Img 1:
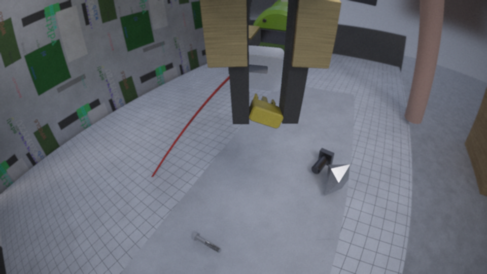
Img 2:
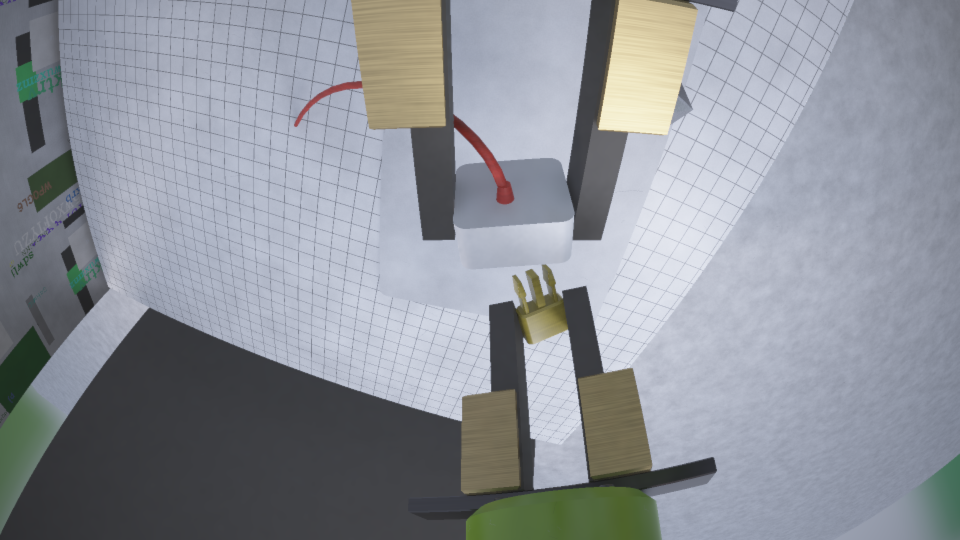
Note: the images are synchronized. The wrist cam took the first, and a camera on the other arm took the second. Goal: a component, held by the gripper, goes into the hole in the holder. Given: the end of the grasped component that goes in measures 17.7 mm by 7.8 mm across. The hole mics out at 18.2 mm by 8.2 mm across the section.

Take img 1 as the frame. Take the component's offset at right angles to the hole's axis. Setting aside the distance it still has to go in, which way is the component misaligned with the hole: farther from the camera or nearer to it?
Farther
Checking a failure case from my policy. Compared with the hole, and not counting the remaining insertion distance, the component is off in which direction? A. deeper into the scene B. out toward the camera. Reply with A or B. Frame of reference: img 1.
A
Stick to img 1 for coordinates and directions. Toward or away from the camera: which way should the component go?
Toward the camera
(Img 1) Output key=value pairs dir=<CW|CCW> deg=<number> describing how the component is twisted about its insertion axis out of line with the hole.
dir=CW deg=18
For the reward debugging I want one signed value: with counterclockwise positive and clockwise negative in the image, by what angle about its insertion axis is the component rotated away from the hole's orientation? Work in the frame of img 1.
-18°
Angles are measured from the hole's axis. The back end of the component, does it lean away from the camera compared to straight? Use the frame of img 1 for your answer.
No
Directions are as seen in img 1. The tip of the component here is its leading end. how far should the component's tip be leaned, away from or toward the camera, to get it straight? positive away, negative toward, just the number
-20°
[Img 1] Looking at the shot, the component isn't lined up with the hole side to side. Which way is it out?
Right
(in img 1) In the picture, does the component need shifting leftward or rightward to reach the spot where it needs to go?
It needs shifting leftward.
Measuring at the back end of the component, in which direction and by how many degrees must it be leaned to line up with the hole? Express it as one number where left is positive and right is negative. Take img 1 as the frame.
+7°
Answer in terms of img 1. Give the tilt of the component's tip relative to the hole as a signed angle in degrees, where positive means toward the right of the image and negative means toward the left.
-7°
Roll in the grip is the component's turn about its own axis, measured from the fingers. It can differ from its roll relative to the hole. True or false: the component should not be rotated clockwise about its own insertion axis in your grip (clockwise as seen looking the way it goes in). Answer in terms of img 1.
True
